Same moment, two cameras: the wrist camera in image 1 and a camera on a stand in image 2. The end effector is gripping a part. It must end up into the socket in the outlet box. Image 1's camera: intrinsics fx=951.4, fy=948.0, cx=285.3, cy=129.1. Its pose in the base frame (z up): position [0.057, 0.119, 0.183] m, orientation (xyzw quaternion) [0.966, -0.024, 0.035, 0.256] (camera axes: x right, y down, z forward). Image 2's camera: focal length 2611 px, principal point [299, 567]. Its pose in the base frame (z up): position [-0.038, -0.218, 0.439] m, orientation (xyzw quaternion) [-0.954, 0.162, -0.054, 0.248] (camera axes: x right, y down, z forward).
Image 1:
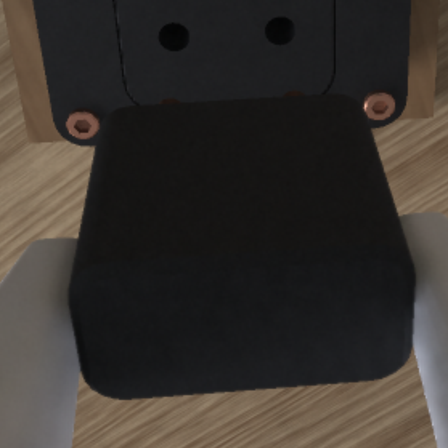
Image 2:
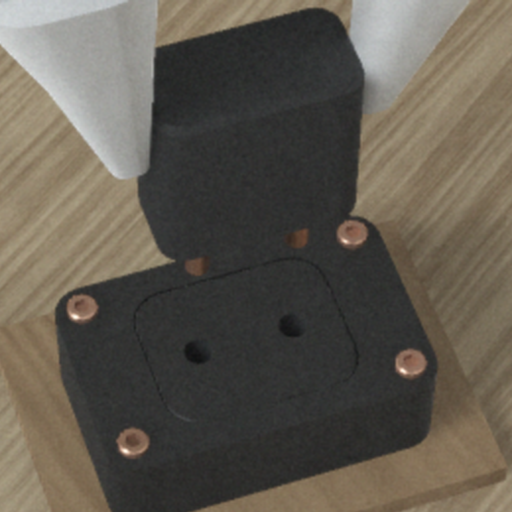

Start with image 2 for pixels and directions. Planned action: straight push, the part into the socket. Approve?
Yes. It's lined up and straight, so push it straight in.
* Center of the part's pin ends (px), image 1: [232, 105]
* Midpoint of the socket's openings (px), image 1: [227, 34]
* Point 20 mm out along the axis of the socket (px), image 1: [230, 84]
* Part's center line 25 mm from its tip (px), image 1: [237, 194]
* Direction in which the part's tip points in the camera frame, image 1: [-0.08, -0.49, 0.87]
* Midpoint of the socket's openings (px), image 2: [245, 338]
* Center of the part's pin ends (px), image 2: [246, 253]
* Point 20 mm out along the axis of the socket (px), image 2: [246, 276]
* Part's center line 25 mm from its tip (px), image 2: [247, 168]
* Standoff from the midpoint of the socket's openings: 27 mm
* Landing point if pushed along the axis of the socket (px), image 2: [246, 338]
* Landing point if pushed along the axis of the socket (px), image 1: [227, 34]

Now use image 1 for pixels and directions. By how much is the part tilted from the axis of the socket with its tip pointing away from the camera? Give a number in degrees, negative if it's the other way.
0
